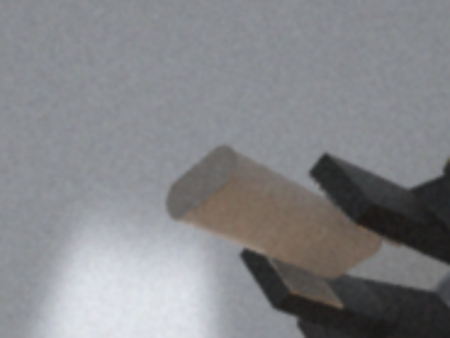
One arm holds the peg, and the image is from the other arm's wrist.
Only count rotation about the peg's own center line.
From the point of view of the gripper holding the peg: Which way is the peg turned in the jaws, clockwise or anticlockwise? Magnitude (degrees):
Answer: 15 degrees anticlockwise

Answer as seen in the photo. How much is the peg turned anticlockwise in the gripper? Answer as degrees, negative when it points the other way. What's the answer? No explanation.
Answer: -15

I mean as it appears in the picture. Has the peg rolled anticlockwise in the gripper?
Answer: no
